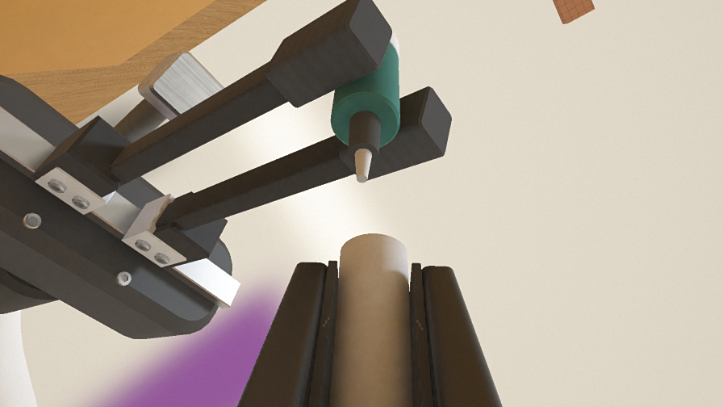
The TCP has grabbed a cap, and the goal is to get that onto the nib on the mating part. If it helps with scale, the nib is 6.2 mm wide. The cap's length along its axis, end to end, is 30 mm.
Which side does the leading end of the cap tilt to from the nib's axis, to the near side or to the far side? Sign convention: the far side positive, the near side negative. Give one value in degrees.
-4
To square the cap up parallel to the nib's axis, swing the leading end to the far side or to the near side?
Far side
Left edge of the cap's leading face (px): [340, 251]
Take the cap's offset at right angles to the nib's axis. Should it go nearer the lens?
Yes
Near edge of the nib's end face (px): [362, 174]
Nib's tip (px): [361, 178]
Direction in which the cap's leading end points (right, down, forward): [0.03, -0.75, 0.66]
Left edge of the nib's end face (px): [356, 178]
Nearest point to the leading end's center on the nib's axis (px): [359, 225]
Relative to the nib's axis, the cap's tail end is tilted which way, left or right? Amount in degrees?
Right, 1°
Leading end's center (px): [373, 252]
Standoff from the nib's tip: 0.0109 m
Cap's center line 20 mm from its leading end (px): [371, 371]
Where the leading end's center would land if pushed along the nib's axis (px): [375, 206]
